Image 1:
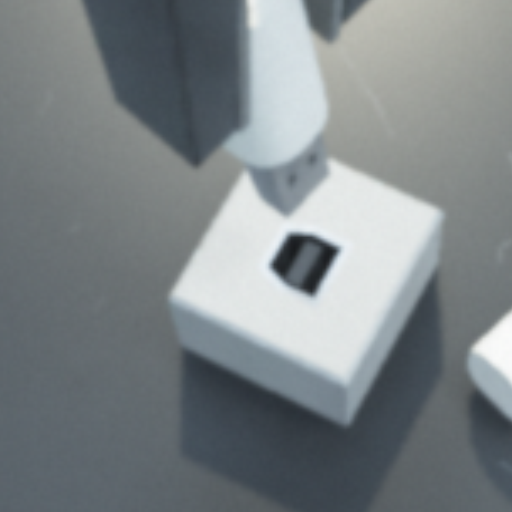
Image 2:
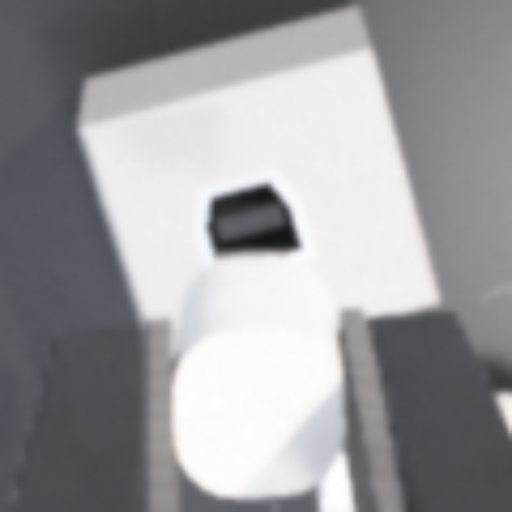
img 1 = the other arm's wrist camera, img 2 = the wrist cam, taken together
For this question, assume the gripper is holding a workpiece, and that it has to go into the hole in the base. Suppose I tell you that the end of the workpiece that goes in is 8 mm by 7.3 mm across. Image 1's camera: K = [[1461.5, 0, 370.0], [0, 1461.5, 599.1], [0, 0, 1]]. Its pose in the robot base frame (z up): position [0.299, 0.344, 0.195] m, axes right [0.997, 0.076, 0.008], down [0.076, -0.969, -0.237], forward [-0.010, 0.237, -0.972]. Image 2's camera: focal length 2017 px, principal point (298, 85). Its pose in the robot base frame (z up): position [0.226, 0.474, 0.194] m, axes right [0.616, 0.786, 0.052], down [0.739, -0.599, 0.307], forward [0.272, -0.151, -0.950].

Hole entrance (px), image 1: (303, 260)
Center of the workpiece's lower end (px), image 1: (288, 182)
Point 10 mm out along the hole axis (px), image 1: (300, 224)
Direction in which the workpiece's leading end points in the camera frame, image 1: [0.13, 0.33, 0.94]
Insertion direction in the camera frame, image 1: [-0.01, 0.24, 0.97]
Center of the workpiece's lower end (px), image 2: (254, 293)
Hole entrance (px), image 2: (250, 225)
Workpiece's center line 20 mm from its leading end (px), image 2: (257, 358)
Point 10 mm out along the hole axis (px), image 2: (253, 266)
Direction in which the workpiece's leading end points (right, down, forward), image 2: [-0.03, -0.15, 0.99]
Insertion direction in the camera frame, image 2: [-0.05, -0.31, 0.95]
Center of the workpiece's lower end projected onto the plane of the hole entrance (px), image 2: (248, 212)
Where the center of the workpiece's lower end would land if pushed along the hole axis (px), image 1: (294, 255)
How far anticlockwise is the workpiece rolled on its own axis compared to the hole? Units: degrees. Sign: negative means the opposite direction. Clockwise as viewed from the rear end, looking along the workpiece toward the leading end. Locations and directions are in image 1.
-14
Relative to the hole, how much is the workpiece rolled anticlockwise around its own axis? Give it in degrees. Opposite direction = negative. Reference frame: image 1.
-14
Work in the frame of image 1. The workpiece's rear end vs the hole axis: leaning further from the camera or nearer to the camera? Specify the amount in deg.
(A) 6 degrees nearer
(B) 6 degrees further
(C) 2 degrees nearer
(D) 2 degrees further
B
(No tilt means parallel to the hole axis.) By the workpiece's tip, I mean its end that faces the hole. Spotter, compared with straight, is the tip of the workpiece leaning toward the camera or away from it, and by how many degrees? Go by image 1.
Toward the camera, 6°
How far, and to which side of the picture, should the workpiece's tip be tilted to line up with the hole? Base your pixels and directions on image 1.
7° to the left
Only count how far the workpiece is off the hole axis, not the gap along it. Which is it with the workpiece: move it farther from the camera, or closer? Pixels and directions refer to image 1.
Move it closer to the camera, 0.9 mm.
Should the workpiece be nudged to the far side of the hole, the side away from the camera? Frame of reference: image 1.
No
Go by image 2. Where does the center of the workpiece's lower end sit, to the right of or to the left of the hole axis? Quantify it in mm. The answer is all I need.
Left, 0.1 mm
